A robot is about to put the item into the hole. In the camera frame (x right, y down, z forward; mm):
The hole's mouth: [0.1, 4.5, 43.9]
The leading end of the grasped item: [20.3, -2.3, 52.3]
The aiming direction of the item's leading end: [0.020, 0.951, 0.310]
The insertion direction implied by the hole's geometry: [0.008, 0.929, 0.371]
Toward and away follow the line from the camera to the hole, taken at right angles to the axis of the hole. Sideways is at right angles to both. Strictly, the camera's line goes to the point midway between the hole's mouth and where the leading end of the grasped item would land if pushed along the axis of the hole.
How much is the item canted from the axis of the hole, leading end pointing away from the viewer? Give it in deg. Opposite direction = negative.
-3

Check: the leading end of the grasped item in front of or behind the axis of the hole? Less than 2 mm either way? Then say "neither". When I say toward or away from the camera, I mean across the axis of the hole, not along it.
Behind

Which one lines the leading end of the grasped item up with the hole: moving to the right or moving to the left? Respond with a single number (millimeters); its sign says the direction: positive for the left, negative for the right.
+17.5

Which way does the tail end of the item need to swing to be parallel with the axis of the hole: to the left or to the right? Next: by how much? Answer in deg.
Right, 1°
